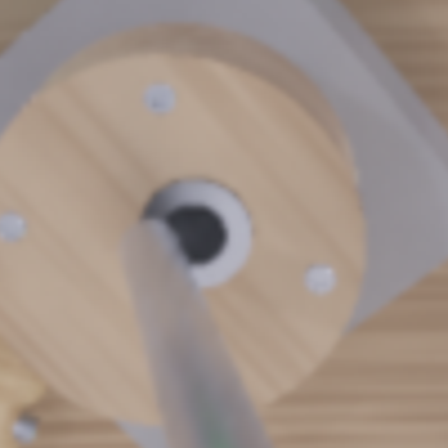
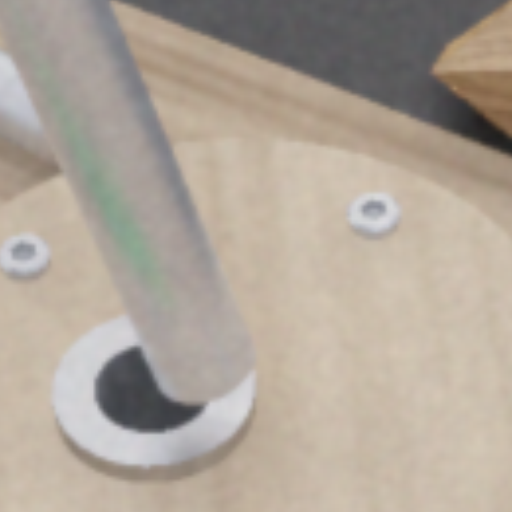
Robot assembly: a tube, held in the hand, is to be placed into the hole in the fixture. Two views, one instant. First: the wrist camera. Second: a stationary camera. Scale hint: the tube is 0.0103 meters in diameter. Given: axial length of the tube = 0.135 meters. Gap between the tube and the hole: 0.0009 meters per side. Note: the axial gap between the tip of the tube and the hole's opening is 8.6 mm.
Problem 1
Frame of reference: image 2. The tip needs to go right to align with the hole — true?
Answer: No
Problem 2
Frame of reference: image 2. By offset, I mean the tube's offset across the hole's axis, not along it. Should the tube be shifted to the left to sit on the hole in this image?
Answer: Yes
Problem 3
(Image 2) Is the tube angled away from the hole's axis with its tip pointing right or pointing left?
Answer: Right
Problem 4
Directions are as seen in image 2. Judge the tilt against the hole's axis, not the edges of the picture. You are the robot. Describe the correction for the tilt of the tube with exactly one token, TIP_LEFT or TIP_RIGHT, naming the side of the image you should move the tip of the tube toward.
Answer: TIP_LEFT
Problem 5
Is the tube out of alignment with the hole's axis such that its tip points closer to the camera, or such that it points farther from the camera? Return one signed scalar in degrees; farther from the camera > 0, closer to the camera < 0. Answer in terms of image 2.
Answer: -1
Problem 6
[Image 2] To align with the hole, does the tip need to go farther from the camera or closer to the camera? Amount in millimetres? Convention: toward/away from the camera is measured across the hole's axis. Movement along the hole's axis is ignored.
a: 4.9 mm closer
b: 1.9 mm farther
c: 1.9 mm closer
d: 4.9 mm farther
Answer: d
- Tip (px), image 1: (148, 249)
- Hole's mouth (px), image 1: (194, 235)
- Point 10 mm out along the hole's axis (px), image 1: (190, 254)
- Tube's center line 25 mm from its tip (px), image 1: (161, 285)
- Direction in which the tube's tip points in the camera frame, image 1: [-0.13, -0.40, 0.91]
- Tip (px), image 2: (205, 362)
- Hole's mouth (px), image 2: (153, 387)
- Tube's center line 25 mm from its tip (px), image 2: (132, 195)
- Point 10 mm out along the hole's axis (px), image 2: (146, 321)
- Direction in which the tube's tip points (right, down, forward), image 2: [0.28, 0.62, 0.73]
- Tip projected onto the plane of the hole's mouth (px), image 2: (211, 418)
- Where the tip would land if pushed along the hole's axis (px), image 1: (153, 232)
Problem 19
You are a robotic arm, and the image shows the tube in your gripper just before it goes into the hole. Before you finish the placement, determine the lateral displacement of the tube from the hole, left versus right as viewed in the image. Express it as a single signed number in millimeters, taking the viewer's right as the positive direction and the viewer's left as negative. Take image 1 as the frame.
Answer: -7.1 mm
